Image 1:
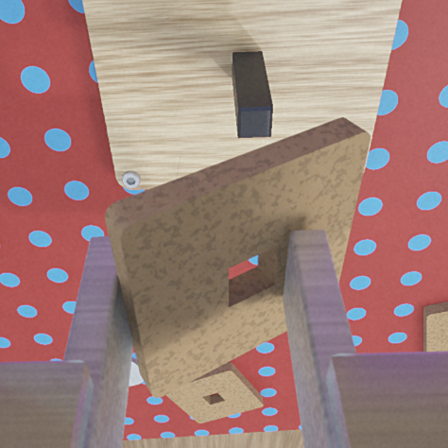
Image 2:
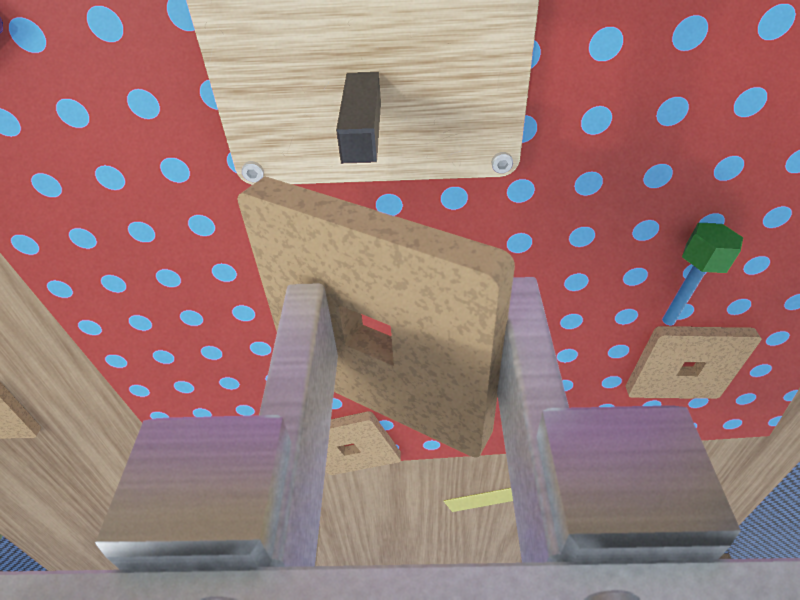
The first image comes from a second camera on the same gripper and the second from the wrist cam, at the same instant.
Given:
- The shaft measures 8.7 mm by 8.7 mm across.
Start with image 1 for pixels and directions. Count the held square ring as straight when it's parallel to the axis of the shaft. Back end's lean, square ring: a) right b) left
a
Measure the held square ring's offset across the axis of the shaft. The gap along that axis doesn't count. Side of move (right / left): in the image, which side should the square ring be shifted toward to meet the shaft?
Right
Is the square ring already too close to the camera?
Yes
